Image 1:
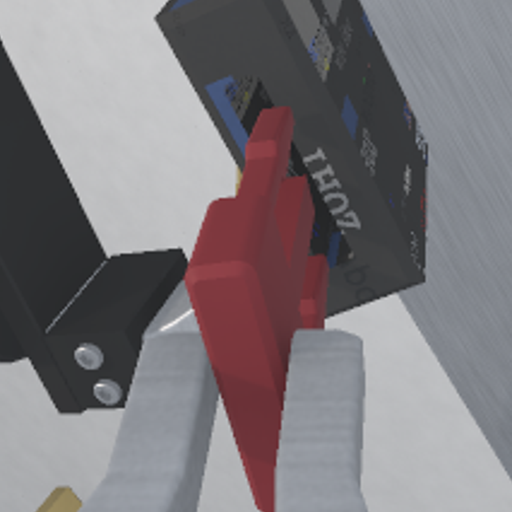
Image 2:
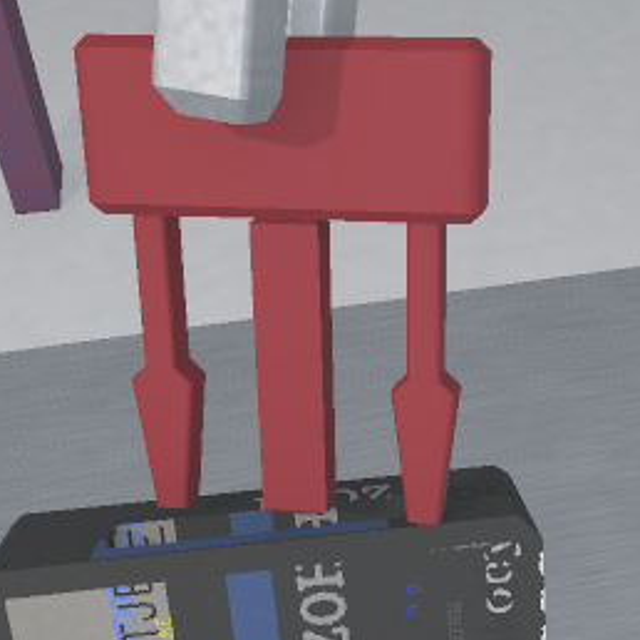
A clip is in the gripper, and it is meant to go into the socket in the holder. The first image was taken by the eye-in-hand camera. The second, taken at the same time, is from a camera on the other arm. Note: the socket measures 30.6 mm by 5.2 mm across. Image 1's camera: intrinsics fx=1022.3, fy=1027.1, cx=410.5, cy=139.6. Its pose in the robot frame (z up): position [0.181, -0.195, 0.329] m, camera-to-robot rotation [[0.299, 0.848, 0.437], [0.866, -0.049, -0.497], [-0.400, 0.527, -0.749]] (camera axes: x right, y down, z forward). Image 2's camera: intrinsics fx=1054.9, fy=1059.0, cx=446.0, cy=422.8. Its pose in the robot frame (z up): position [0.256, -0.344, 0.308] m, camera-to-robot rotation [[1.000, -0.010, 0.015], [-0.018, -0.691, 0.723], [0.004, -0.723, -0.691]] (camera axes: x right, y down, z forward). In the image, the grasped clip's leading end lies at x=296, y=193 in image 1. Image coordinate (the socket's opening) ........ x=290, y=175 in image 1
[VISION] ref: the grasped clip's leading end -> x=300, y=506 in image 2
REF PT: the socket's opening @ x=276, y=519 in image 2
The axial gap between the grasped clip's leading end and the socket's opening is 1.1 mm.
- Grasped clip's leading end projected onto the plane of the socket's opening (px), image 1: x=297, y=190
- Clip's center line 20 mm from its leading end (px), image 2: x=292, y=294
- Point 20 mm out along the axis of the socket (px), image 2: x=251, y=308
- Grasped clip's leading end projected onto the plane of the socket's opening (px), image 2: x=301, y=517

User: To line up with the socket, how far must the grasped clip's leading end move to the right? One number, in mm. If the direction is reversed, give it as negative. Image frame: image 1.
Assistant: -1

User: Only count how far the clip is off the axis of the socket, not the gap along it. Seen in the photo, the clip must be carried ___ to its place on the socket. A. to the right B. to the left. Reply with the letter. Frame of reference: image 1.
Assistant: B
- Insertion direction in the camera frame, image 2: [0.06, 0.94, 0.33]
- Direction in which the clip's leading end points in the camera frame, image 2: [-0.01, 0.94, 0.33]

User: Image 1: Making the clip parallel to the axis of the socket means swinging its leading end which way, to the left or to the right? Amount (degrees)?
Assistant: 2 degrees right

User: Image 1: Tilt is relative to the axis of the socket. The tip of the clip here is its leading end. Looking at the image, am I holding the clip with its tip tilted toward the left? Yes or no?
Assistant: Yes

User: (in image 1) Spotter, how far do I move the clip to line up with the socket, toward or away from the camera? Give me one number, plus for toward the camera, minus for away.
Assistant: +2 mm
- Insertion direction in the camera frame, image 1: [0.02, -0.41, 0.91]
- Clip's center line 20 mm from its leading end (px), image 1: x=279, y=281
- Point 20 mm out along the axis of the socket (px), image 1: x=269, y=250

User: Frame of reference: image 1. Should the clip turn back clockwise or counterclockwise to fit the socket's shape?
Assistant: counterclockwise

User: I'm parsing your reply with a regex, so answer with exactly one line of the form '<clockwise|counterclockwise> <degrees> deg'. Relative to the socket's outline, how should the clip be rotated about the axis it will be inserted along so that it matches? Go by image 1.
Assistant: counterclockwise 15 deg

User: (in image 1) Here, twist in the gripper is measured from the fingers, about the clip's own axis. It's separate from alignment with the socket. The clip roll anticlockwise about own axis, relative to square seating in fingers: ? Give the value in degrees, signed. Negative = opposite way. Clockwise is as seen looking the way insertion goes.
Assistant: +7

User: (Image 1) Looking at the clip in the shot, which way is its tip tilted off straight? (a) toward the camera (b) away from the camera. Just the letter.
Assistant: a

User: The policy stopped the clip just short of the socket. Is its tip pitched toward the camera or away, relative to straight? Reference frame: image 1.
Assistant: Its tip is pitched toward the camera.
